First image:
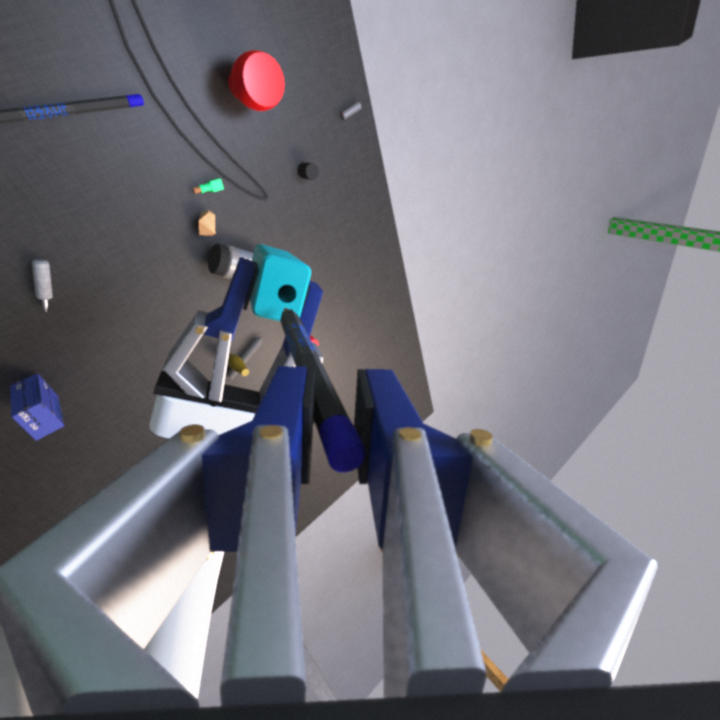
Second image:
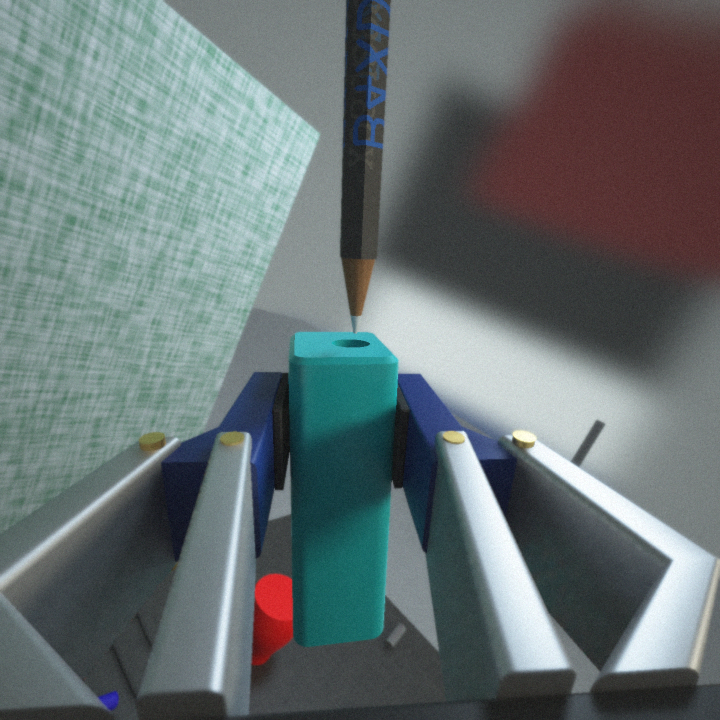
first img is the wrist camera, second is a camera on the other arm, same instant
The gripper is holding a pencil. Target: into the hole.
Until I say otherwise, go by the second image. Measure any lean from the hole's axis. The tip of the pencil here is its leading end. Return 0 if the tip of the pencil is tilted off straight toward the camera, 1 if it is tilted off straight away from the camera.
1
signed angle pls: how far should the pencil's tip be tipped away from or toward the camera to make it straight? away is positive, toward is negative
-3°
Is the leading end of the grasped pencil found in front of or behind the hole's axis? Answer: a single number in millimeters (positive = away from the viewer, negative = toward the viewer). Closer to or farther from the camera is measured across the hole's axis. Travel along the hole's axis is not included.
-7.6
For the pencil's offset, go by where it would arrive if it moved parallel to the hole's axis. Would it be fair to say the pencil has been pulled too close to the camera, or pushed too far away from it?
pulled
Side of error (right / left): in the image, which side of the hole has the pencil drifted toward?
Right
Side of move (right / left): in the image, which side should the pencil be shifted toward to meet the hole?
Left
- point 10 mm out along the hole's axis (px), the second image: (351, 308)
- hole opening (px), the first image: (287, 293)
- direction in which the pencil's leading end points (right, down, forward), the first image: [-0.28, -0.38, 0.88]
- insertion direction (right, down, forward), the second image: [-0.03, 0.97, 0.25]
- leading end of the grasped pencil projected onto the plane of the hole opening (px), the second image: (354, 349)
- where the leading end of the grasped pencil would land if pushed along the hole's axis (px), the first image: (284, 306)
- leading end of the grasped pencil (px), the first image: (285, 308)
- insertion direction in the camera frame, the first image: [-0.29, -0.34, 0.90]
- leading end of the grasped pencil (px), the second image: (355, 333)
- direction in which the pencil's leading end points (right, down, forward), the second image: [-0.04, 0.95, 0.31]
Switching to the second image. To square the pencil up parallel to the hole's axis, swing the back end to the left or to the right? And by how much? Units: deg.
left, 1 deg
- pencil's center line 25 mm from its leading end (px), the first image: (290, 320)
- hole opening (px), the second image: (350, 343)
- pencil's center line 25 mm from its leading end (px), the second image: (359, 234)
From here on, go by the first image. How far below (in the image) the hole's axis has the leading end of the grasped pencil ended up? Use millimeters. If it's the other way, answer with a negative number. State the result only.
+7.3
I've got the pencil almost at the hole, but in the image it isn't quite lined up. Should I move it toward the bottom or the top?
top
